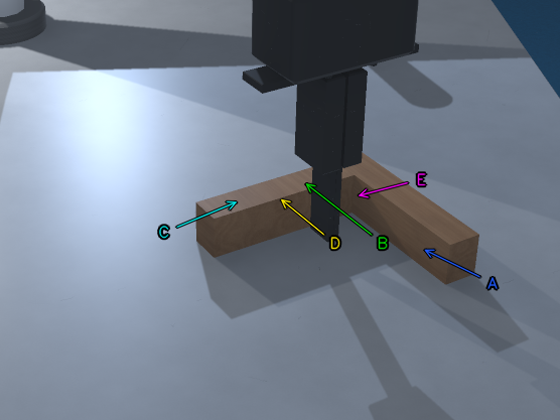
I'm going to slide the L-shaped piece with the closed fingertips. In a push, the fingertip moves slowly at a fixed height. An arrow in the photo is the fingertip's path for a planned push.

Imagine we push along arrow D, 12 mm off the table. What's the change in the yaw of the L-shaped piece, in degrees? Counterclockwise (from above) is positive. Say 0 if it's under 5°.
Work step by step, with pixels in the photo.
The push goes from (324, 234) to (281, 200).
In the photo, it goes mostly left.
The center of mass is at (342, 211). Projected to the push's height, it's at (341, 215).
The push's line passes below the center of mass.
Pushing left, below the center of mass, turns it clockwise.
Answer: -15
